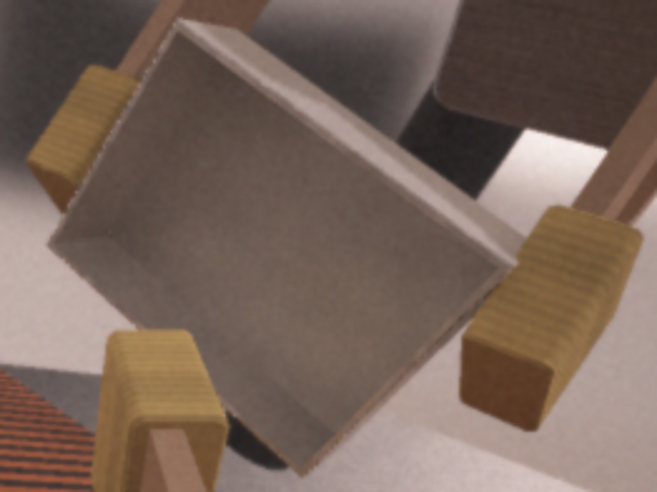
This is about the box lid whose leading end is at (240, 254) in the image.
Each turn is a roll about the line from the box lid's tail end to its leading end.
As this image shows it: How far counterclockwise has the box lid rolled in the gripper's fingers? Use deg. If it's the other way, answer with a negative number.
-18
